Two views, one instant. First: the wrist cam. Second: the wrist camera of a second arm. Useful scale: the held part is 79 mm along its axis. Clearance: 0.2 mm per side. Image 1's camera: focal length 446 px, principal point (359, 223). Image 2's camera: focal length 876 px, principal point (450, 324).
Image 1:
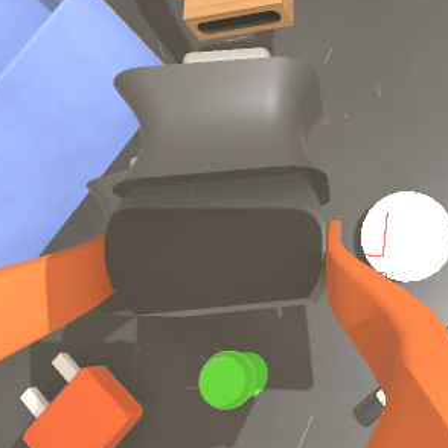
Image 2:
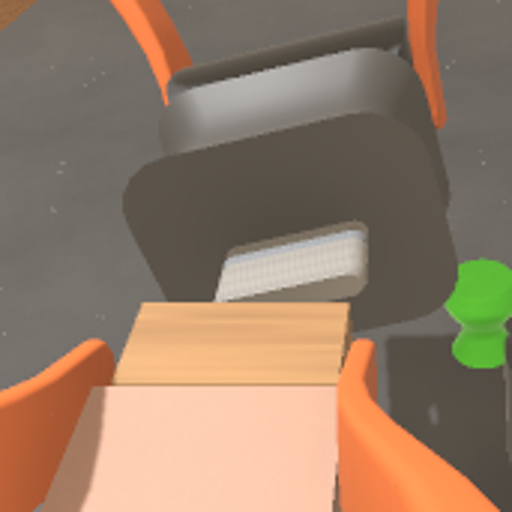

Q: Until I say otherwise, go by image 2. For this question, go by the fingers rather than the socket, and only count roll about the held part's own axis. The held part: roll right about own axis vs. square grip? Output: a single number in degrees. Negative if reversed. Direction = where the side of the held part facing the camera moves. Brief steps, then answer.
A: Across its tip, its midline runs from (218, 313) to (360, 282)
Square in the fingers, that would run from (218, 313) to (360, 283)
So it's rolled about 0°
So: 0
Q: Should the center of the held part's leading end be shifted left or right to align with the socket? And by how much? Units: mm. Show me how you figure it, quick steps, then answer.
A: Tip at (289, 298), socket at (251, 325)
Gap along the axis ≈ 9.3 mm
Pushed straight in, it lands at (281, 335)
Its miss has a component of 31.6 px right
Scale that way ≈ 6.35 px/mm
Offset = 31.6 / 6.35 = 5.0 mm
So: 5.0 mm left
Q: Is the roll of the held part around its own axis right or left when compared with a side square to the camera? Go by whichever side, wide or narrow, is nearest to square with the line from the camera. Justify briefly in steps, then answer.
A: Across its tip, its midline runs from (218, 313) to (360, 282)
Square to the camera, that would run from (213, 286) to (362, 309)
So it's rolled about 26° left
So: left
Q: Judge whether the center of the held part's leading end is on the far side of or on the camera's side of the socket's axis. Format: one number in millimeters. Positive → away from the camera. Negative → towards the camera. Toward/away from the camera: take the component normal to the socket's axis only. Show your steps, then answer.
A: Image 2: tip at (289, 298), socket at (251, 325)
Image 1: tip at (227, 54), socket at (238, 22)
Let g be the gap along the axis, d the offset away from image 2's camera, and s the offset to the right in image 2
s ≈ 5.0 mm
In image 2 it looks 6.0 mm out along the axis: 0.69 g - 0.72 d + 0.02 s = 6.0
In image 1 it looks 9.8 mm out along the axis: 0.77 g + 0.45 d + 0.45 s = 9.8
Solving: g = 9.4 mm, d = 0.8 mm
So: +0.8
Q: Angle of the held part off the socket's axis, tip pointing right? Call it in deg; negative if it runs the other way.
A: +2
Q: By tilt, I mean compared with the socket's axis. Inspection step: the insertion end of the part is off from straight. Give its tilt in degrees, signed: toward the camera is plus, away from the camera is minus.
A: 5°
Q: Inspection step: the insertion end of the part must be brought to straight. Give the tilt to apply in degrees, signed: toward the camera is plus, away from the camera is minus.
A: -5°
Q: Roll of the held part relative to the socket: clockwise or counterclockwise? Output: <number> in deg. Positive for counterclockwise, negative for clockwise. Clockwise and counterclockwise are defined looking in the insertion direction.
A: -12
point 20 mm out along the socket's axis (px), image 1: (235, 78)
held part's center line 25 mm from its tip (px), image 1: (230, 128)
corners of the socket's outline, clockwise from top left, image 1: (194, 23), (276, 9), (282, 21), (203, 35)
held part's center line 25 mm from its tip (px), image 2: (300, 222)
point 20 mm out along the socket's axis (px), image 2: (270, 249)
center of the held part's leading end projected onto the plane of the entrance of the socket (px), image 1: (228, 29)
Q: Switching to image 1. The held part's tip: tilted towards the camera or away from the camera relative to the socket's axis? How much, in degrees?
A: 2 deg towards
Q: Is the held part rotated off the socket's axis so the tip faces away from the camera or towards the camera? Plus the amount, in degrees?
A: 2 deg towards
